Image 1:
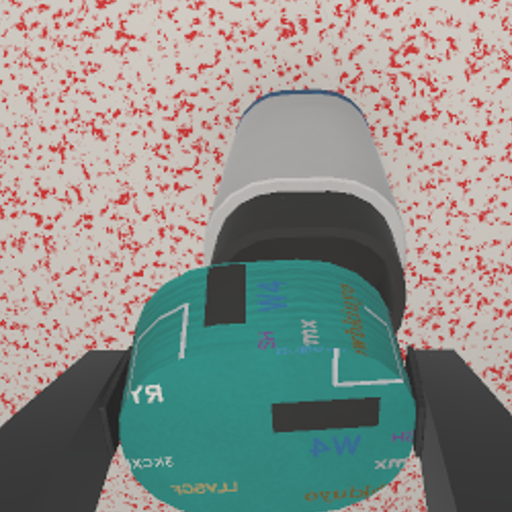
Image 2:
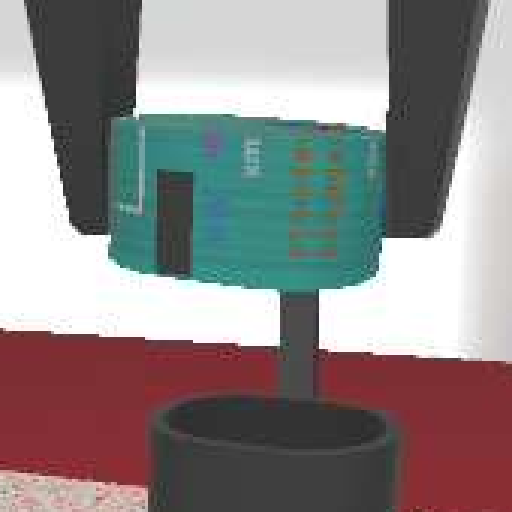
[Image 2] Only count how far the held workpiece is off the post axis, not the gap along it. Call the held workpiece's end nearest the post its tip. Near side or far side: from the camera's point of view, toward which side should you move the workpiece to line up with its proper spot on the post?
Near side
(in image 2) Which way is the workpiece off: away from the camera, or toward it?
away
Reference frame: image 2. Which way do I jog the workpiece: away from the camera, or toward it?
toward
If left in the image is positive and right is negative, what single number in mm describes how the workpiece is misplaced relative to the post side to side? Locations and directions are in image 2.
+5.9 mm
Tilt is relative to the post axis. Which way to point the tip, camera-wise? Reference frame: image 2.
Toward the camera.
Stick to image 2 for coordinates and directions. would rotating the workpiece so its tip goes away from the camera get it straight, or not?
no
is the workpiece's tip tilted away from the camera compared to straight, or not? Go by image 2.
yes
